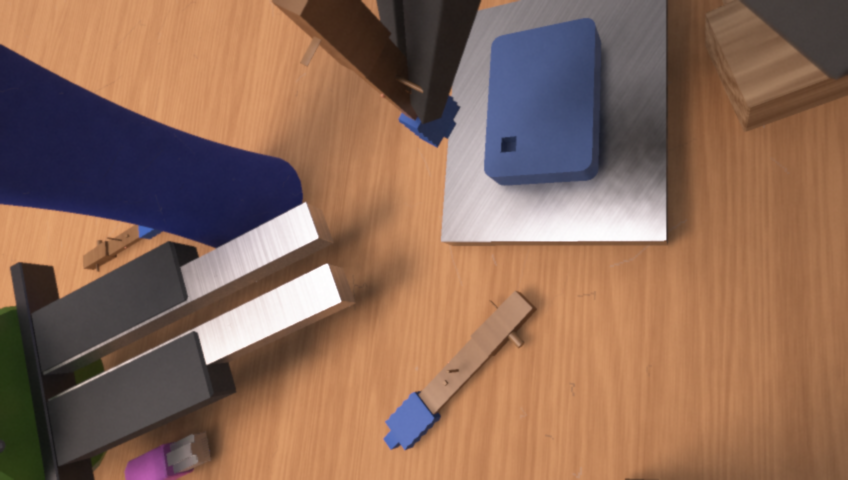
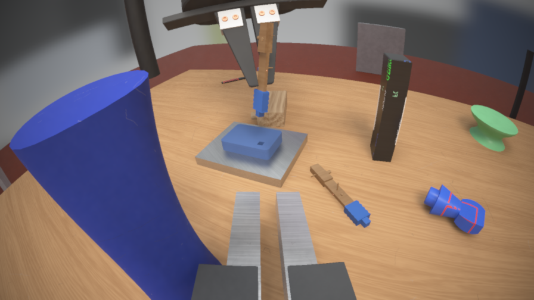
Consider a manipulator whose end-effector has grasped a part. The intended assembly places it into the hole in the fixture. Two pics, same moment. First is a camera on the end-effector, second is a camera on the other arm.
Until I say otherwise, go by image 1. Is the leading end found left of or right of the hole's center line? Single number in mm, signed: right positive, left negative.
-7.0

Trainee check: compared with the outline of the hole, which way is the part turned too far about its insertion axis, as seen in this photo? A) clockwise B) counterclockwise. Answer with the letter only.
A

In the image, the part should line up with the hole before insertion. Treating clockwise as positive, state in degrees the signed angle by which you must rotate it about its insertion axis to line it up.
-29°

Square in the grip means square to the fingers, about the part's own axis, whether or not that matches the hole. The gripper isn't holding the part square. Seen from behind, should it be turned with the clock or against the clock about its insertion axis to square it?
It should be turned with the clock.

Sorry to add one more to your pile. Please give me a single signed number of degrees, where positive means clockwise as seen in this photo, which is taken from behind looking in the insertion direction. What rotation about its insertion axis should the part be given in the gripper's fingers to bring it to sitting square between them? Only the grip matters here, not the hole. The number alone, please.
27

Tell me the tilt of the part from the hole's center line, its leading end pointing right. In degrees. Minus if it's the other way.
-9

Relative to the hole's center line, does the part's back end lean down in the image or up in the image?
down

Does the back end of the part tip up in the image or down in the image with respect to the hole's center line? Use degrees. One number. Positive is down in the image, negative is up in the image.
6

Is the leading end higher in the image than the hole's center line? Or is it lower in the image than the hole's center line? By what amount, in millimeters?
lower, 4.8 mm

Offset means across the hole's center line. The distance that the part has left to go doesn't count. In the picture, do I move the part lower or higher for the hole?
Move it higher in the picture.

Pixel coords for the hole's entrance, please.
(508, 144)

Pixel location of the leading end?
(445, 127)

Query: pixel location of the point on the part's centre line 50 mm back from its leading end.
(359, 42)

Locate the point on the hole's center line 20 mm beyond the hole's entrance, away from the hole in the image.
(484, 119)

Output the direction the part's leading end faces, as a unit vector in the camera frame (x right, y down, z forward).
[0.33, 0.09, 0.94]

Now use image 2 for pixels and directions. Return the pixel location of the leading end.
(259, 115)

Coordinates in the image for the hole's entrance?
(260, 143)

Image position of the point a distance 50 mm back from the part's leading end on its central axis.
(264, 48)

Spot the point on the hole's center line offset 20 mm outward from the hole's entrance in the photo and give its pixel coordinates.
(258, 122)

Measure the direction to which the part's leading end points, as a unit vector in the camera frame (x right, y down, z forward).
[-0.08, 0.87, 0.48]

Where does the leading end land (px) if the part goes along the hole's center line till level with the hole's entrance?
(263, 148)

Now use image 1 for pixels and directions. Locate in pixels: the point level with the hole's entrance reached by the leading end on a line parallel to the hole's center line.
(487, 162)
